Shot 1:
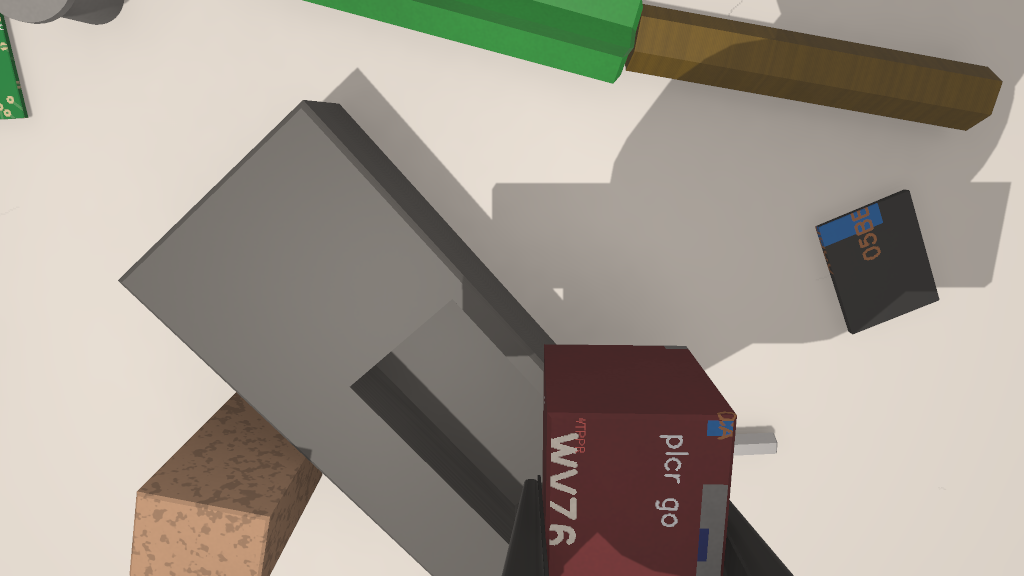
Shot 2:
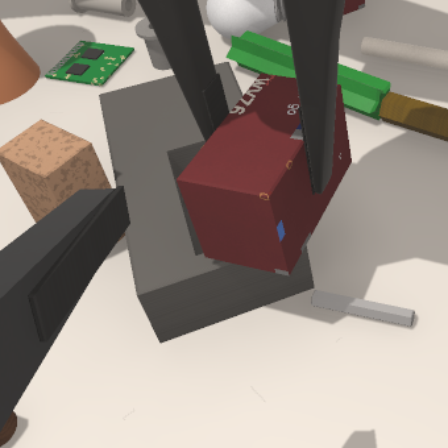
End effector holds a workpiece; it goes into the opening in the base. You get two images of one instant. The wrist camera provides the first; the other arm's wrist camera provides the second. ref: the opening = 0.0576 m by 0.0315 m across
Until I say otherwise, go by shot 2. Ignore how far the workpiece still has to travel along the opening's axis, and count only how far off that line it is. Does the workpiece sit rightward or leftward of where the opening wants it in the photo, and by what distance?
Rightward, 19 mm
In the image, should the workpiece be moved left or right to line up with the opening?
Left
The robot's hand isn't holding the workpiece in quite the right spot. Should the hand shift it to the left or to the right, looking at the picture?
It should shift it to the left.
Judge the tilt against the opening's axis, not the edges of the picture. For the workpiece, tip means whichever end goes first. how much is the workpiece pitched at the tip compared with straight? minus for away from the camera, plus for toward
+3°
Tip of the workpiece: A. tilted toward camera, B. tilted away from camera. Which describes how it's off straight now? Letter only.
A
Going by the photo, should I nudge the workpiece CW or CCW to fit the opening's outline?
Nudge it 41° CCW.
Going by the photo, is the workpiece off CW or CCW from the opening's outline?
It's off 41° CW.
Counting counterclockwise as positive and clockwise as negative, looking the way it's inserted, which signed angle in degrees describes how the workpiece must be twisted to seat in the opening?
41°
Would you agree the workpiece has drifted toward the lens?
Yes
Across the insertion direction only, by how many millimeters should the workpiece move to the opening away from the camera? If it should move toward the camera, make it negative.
+22 mm
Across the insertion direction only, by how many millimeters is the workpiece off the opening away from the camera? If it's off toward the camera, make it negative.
-22 mm
